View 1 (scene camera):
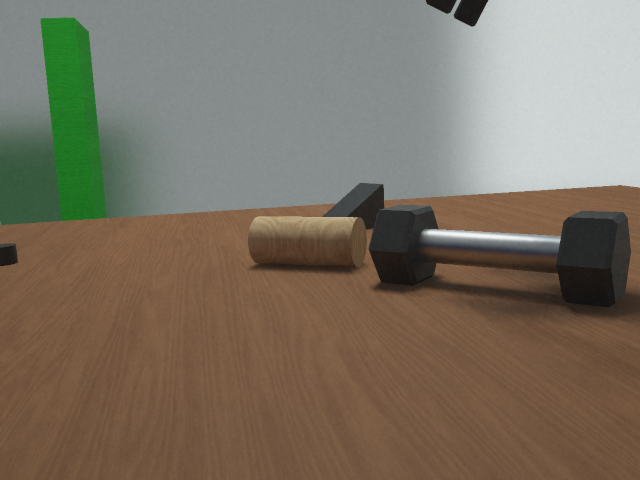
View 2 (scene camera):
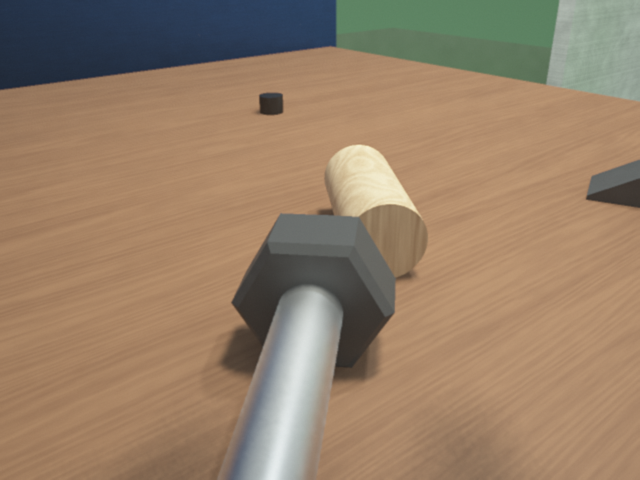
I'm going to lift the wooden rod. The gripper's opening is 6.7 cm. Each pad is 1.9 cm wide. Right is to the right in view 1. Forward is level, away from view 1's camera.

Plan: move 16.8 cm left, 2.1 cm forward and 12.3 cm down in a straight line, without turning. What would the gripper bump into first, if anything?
Nothing
